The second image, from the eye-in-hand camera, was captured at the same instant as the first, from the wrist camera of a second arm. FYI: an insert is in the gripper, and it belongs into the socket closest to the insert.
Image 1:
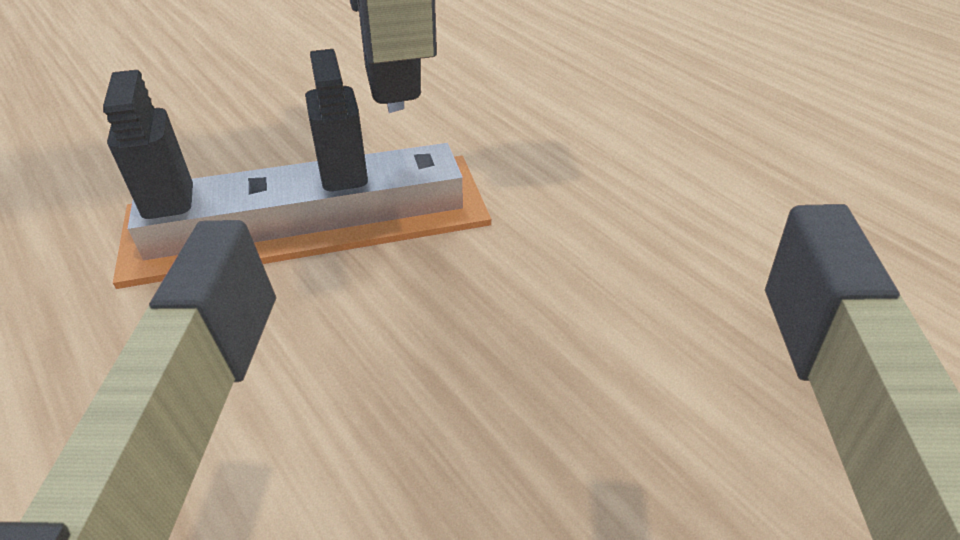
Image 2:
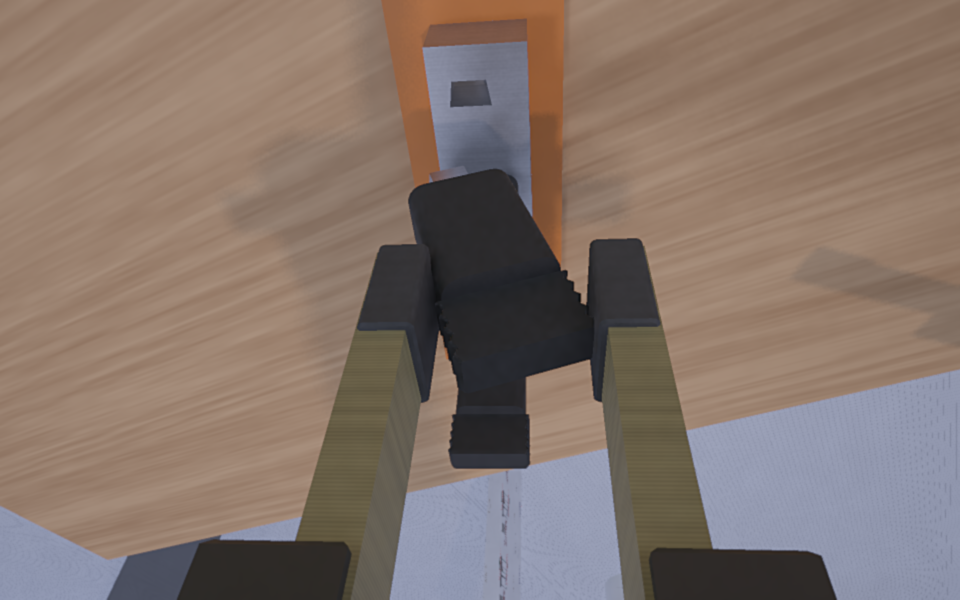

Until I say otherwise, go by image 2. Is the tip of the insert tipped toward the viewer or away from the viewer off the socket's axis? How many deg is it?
away, 4°

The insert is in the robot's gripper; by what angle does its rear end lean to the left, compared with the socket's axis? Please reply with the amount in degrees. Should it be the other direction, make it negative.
-19

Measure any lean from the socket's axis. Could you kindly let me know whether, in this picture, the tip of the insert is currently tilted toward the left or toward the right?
The tip is tilted toward the left.

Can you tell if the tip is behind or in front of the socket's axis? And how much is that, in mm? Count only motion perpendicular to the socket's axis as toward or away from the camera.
behind, 10.7 mm

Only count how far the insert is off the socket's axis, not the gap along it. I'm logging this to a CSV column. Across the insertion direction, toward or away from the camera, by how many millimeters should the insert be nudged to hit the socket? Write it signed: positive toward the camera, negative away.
10.7
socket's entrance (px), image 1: [424, 160]
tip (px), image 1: [394, 102]
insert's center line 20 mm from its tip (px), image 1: [392, 65]
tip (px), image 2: [447, 180]
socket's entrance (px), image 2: [469, 93]
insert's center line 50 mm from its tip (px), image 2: [510, 319]
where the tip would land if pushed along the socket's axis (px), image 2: [456, 128]
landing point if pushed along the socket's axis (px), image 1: [399, 158]
